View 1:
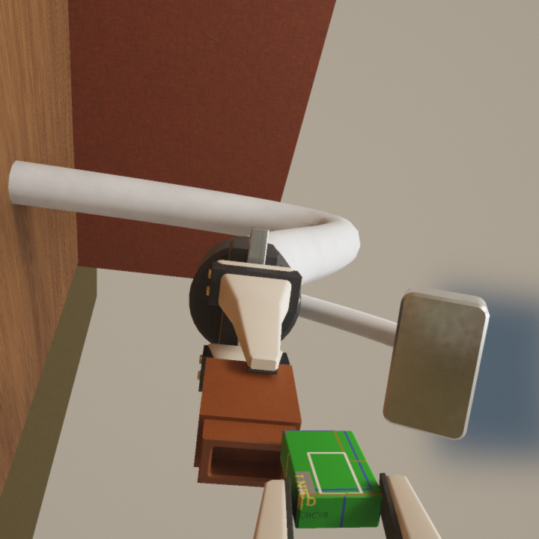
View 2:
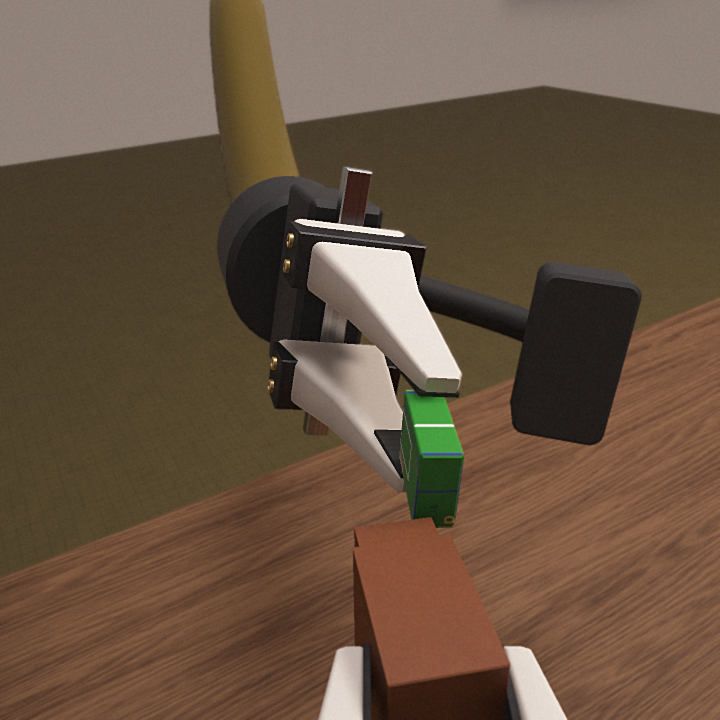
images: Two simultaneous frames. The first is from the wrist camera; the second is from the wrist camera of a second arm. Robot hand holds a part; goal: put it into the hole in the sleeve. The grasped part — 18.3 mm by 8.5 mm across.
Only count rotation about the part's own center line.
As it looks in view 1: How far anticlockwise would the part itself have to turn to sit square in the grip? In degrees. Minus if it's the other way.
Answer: 8

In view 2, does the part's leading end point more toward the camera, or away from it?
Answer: Toward

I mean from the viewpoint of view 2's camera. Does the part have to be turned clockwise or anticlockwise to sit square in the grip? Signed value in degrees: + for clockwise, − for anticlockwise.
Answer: 8
